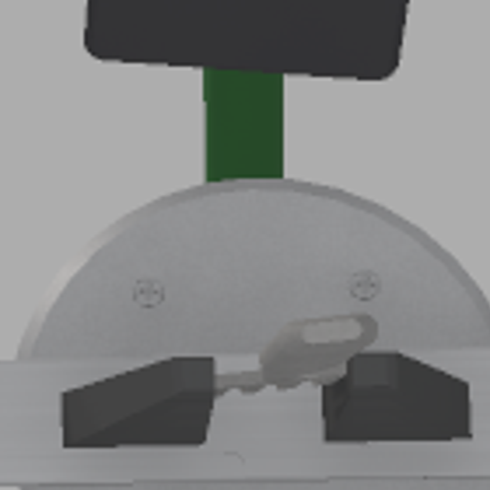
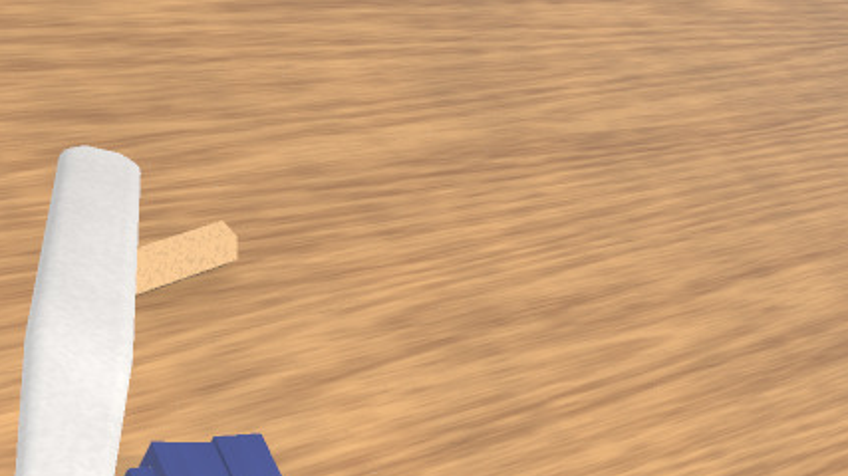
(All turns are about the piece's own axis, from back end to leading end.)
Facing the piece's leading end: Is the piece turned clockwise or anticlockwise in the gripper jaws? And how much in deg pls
Anticlockwise, 5°
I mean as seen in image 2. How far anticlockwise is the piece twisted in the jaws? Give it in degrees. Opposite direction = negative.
-5
